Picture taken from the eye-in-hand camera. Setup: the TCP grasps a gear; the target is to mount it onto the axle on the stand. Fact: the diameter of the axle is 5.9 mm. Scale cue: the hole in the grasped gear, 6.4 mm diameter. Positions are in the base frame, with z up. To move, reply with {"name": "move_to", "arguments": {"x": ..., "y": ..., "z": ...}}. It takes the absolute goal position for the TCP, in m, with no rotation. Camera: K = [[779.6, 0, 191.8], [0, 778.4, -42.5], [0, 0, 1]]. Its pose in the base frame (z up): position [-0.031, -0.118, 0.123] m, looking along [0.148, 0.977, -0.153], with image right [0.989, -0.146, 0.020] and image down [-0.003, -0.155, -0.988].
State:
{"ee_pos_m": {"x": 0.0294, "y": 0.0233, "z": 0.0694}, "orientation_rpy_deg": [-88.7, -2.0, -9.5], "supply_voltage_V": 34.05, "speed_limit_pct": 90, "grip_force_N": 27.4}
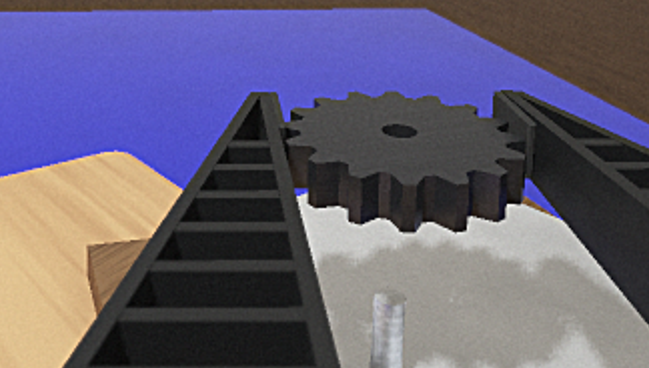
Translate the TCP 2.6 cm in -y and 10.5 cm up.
{"name": "move_to", "arguments": {"x": 0.0294, "y": -0.0027, "z": 0.1744}}
